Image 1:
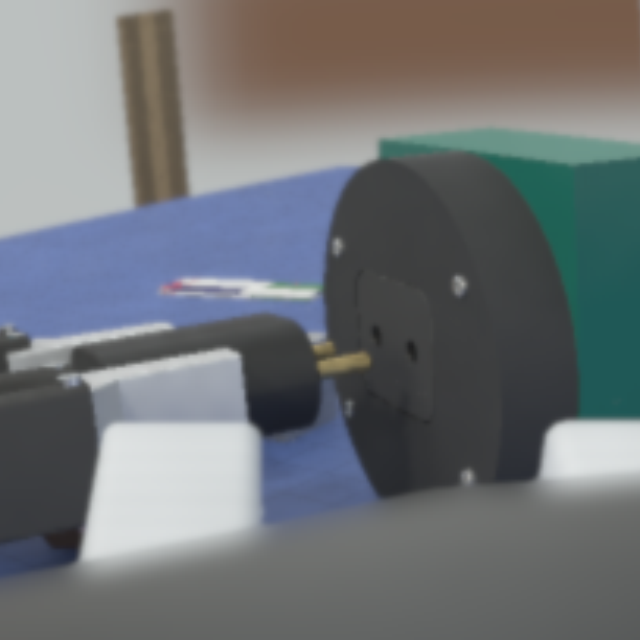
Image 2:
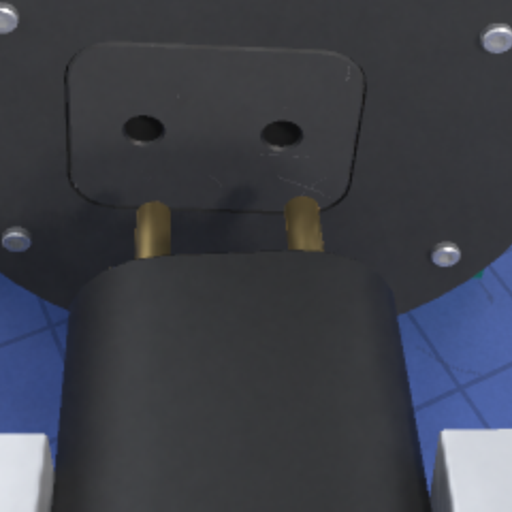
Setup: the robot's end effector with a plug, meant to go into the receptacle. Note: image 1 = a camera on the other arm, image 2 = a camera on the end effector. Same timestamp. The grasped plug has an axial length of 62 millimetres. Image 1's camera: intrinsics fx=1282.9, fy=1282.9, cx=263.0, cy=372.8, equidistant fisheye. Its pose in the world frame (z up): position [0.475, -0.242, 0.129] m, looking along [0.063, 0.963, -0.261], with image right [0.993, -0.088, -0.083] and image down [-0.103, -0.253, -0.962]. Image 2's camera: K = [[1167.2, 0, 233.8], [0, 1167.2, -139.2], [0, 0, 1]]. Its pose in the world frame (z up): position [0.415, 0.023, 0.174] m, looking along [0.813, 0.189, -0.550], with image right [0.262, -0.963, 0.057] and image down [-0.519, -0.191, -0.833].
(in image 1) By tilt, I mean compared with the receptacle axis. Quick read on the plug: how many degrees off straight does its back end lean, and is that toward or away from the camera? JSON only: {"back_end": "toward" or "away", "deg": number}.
{"back_end": "toward", "deg": 2}
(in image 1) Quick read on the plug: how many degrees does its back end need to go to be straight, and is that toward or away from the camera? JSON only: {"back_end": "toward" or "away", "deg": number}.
{"back_end": "away", "deg": 2}
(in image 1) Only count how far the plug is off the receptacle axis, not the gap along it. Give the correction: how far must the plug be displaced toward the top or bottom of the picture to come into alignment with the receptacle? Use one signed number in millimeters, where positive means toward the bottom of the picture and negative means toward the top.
-0.9 mm
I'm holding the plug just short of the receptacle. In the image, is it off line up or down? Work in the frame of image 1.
down
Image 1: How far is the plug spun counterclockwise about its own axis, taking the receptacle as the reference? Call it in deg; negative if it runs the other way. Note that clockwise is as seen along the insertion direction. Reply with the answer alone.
4
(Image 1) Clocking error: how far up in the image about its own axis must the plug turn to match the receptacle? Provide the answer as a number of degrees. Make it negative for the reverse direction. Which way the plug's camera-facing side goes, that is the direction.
-4
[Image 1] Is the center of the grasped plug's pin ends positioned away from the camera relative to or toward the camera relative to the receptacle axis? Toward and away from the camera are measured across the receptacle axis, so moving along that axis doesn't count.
toward
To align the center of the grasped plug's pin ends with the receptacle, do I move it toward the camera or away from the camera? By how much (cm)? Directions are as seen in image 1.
0.19 cm away
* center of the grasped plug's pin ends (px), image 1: (349, 356)
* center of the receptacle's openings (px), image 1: (393, 344)
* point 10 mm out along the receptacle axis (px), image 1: (355, 350)
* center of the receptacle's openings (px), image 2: (212, 133)
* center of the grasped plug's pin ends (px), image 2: (227, 207)
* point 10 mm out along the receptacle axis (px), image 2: (212, 190)
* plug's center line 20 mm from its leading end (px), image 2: (233, 347)
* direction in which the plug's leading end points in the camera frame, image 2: [-0.04, -0.55, 0.83]
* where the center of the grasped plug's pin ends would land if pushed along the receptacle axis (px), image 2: (227, 136)
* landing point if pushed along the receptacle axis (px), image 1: (397, 347)
